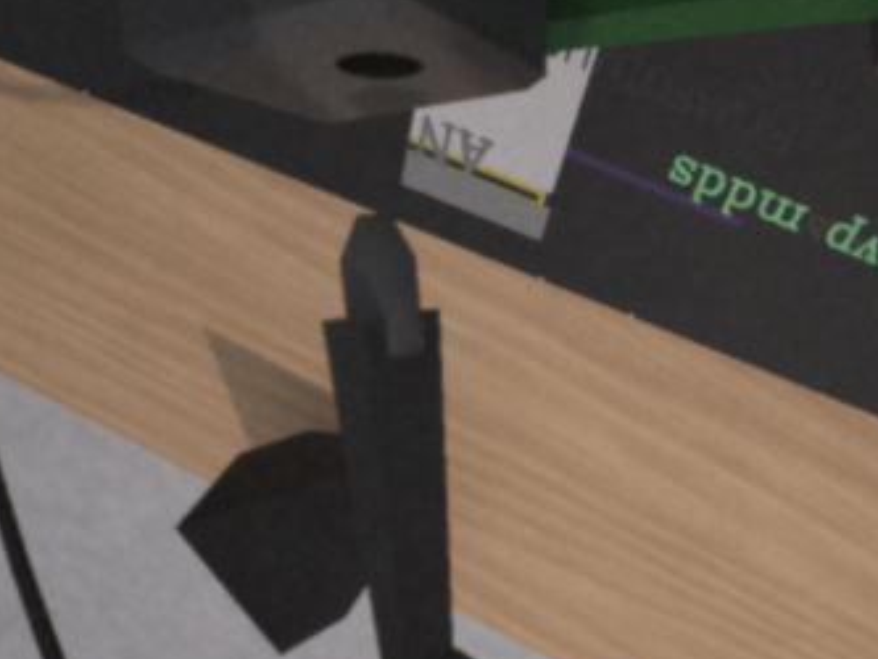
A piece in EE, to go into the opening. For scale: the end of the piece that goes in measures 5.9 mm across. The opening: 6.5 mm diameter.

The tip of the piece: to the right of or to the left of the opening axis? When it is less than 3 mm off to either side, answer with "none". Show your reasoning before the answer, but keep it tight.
Leading end at (373, 214), opening at (379, 66)
Gap along the axis ≈ 10.6 mm
Pushed straight in, it lands at (363, 64)
Its miss has a component of 15.9 px to the left
Scale that way ≈ 13.76 px/mm
Offset = 15.9 / 13.76 = 1.2 mm
So: none
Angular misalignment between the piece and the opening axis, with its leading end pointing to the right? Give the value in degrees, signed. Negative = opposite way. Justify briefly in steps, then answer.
Leading end at (373, 214)
30 mm back along its center line: (410, 574)
If it were straight, that would be at (397, 587)
The difference has a component of 13.5 px to the right
At about 11.91 px/mm, that's 13.5 / 11.91 = 1.1 mm
Its back end leans asin(1.1 / 30) = 2° that way, so its leading end points to the left
So: -2
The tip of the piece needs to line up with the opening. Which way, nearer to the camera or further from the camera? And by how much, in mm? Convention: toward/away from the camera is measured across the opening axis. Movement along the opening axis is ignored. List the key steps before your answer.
Leading end at (373, 214), opening at (379, 66)
Gap along the axis ≈ 10.6 mm
Pushed straight in, it lands at (363, 64)
Its miss has a component of 1.0 px nearer to the camera
Scale that way ≈ 4.15 px/mm
Offset = 1.0 / 4.15 = 0.2 mm
So: further, 0.2 mm
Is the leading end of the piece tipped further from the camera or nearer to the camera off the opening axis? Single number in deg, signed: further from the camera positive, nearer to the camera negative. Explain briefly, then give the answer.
If it were straight, the piece would be seen about 83° from end-on
It's seen about 88° from end-on
Its back end leans 88 - 83 = 5° further from the camera, so its leading end points nearer to the camera
So: -5
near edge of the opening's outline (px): (379, 52)
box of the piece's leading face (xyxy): [356, 213, 390, 214]
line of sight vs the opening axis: 74°
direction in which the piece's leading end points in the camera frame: [-0.04, -0.96, -0.29]
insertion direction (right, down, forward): [-0.02, -0.98, -0.19]
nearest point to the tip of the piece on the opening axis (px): (389, 214)
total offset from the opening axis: 1.2 mm
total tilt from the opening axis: 6°
